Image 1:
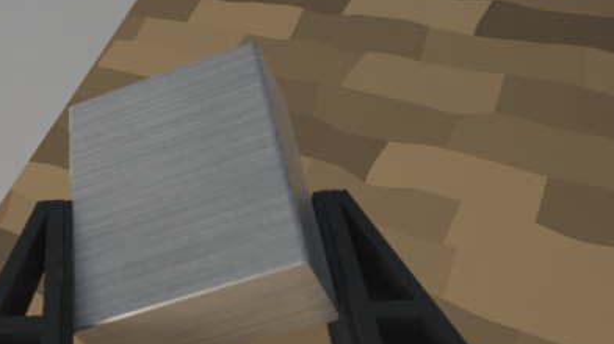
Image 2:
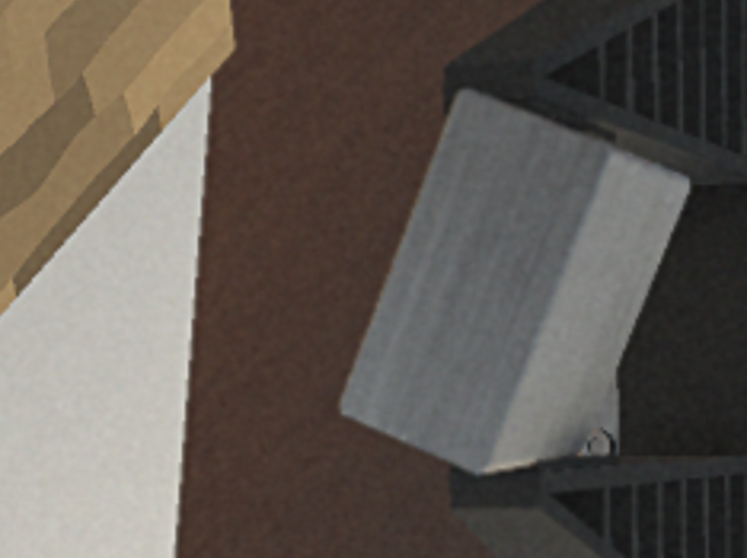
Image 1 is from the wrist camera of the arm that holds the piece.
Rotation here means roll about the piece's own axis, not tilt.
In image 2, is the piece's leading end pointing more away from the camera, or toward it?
Toward
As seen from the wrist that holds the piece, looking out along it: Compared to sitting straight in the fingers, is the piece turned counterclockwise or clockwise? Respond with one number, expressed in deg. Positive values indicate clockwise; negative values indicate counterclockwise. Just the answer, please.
-24
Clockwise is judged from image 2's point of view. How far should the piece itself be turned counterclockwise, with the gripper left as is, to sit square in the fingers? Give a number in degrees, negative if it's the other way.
24
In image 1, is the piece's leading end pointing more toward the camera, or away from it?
Away
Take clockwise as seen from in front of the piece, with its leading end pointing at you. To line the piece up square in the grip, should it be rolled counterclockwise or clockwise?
Counterclockwise
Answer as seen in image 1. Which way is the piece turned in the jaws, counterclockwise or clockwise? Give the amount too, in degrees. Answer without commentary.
24 degrees counterclockwise
